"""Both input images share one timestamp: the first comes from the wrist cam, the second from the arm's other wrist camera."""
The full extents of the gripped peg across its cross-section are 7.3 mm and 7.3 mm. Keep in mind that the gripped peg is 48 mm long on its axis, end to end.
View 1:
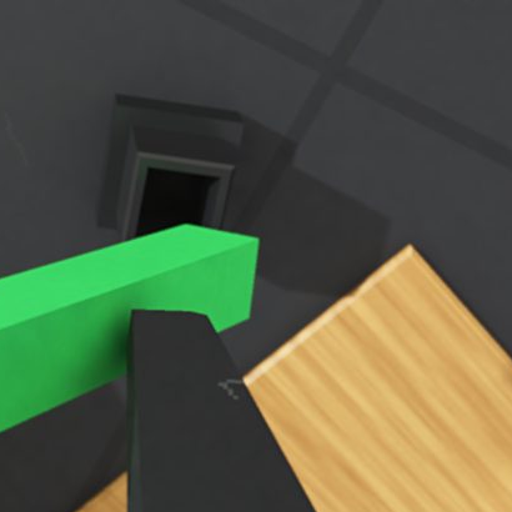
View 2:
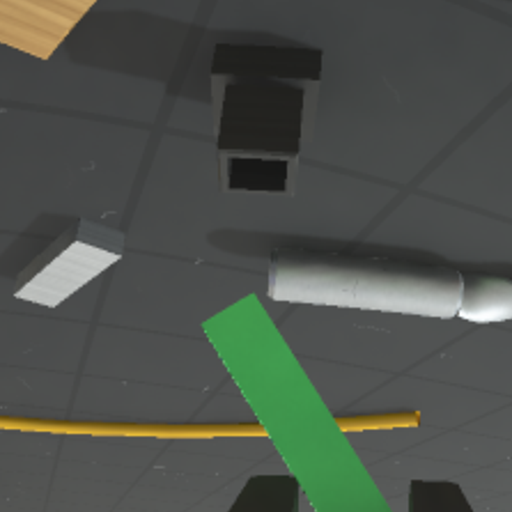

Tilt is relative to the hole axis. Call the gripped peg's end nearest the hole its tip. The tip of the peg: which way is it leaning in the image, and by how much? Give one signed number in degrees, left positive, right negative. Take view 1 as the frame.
-29°
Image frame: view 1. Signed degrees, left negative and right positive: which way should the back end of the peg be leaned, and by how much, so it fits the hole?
+29°
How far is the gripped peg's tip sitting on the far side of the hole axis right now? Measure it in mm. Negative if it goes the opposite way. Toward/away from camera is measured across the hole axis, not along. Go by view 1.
0
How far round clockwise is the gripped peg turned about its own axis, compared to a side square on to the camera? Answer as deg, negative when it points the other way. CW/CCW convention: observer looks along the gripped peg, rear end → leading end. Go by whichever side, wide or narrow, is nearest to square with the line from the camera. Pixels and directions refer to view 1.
+30
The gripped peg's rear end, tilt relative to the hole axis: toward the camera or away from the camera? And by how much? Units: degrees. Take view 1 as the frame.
Toward, 20°
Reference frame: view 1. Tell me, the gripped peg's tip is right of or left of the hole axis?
Right
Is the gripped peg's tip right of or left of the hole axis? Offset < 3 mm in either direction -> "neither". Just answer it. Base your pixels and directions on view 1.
neither
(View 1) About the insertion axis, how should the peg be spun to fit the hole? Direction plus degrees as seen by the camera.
CW 6°
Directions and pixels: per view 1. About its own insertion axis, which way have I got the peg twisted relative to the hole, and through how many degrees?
Counterclockwise, through 6 degrees.
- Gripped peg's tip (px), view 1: (217, 270)
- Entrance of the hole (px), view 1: (177, 207)
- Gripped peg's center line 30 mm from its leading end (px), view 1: (29, 340)
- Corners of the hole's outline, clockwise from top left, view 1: (147, 166), (221, 177), (206, 247), (134, 236)
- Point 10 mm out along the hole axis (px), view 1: (186, 238)
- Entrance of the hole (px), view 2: (257, 175)
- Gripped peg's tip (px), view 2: (230, 316)
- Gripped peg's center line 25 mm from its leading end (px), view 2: (336, 486)
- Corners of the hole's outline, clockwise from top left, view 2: (226, 157), (287, 160), (285, 192), (228, 189)
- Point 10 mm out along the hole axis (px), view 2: (250, 238)
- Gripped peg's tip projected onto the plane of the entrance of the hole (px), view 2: (244, 178)
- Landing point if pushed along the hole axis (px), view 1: (194, 201)
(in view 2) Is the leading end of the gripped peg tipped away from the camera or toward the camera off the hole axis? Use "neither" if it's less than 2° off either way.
neither
